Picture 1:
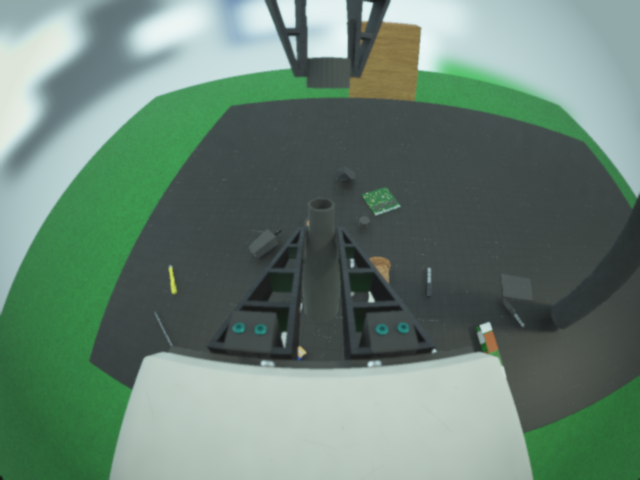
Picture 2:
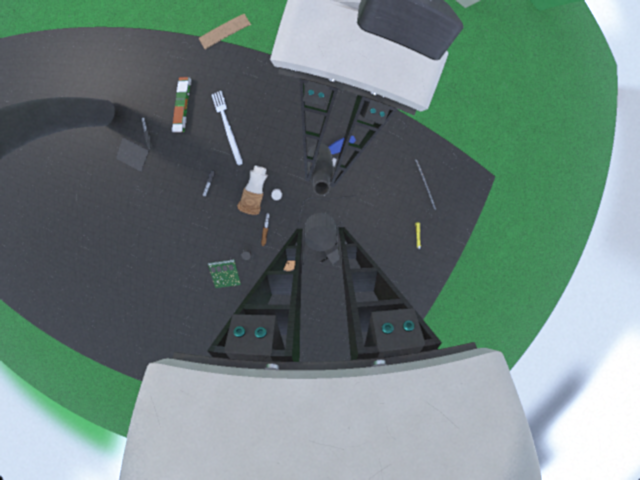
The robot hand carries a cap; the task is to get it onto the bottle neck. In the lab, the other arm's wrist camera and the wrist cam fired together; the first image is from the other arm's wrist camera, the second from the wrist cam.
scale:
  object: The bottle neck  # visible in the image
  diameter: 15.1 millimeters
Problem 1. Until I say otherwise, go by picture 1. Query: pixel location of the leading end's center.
(328,87)
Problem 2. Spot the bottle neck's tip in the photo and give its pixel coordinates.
(321,204)
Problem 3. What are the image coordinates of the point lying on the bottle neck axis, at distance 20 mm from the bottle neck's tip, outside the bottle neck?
(321,170)
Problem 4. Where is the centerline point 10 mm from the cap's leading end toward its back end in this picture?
(328,66)
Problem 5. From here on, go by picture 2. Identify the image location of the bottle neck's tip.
(321,188)
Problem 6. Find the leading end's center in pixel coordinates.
(320,225)
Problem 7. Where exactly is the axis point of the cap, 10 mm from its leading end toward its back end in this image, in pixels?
(320,235)
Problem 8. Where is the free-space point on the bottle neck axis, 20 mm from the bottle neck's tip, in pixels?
(322,199)
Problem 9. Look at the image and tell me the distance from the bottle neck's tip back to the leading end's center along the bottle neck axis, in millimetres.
62.9
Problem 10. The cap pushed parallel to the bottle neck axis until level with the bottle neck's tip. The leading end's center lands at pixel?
(319,183)
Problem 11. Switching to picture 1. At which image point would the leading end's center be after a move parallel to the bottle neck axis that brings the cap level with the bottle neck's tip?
(327,207)
